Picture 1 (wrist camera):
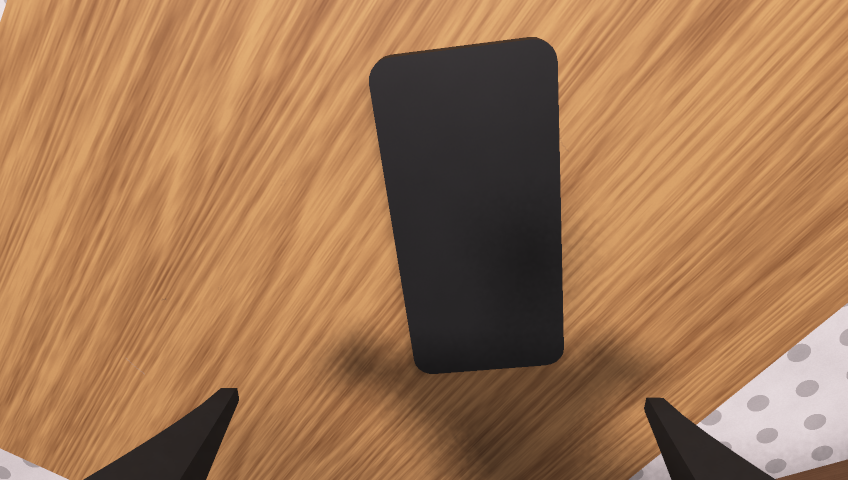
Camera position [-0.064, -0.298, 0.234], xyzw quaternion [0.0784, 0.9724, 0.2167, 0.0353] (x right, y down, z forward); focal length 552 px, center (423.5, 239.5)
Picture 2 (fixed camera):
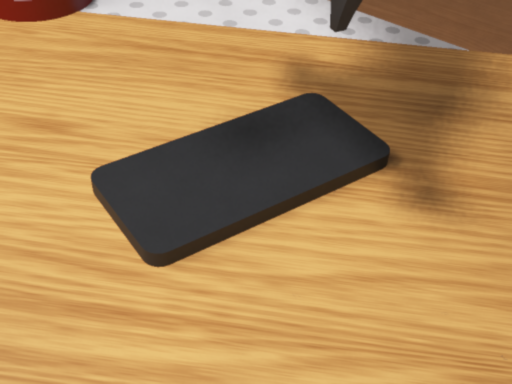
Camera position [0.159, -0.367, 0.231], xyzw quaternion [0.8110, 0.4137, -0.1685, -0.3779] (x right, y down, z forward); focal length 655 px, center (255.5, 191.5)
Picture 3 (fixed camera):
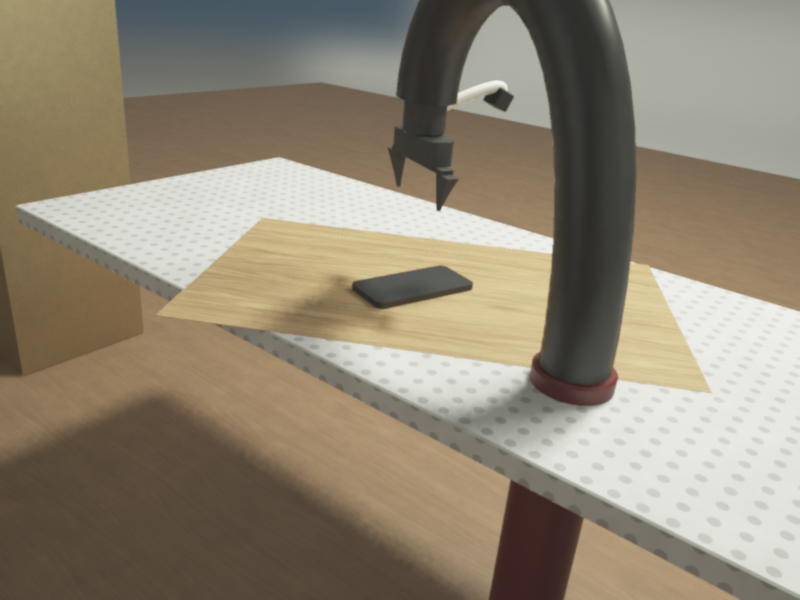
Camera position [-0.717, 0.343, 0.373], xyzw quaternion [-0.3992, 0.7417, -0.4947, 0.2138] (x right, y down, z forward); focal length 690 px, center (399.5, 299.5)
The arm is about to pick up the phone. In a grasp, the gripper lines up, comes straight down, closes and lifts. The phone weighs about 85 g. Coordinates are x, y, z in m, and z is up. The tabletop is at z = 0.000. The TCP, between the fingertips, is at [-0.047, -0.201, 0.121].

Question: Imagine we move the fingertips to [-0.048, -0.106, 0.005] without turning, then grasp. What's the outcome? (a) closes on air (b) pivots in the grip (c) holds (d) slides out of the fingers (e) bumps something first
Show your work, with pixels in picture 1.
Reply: Open fingertips: [369, 382] and [572, 386]
Their height above the table: 0.005 m
Way in: clear.
Between the pads: nothing. They close 0.008 m to the side of it.
Answer: a
